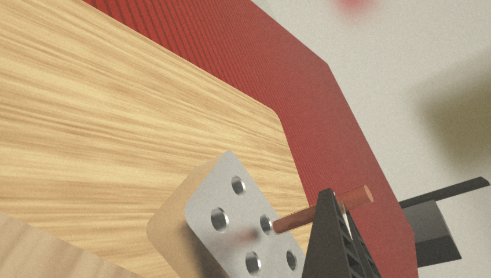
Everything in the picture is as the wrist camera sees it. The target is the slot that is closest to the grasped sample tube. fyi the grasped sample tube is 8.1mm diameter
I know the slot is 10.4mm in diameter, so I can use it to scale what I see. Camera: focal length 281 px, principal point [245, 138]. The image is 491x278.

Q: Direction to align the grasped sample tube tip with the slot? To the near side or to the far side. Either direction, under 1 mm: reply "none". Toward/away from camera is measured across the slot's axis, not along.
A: Far side
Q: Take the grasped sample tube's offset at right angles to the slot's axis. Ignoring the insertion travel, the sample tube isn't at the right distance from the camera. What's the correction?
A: Move it farther from the camera.
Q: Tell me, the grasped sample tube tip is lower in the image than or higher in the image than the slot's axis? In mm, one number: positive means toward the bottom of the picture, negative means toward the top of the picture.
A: +3.2
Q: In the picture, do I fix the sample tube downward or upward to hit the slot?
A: Fix it upward in the picture.
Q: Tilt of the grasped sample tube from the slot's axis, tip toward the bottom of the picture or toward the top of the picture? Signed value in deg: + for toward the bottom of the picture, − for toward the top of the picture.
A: +1
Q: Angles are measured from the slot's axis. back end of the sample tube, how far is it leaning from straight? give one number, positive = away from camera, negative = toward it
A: -2°
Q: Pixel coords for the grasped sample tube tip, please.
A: [274, 228]
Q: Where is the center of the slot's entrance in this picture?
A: [266, 224]
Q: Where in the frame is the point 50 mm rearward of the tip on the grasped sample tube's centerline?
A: [365, 194]
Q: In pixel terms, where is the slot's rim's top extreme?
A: [263, 215]
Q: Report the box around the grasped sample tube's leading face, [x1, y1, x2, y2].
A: [270, 221, 279, 234]
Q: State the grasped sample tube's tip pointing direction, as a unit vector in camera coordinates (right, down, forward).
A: [-0.75, 0.45, 0.48]
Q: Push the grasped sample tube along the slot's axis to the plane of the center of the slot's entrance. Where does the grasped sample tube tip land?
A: [265, 231]
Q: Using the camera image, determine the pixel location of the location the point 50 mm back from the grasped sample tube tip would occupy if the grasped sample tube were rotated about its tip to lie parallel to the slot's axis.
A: [368, 196]
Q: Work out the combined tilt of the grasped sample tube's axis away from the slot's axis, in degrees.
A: 3°
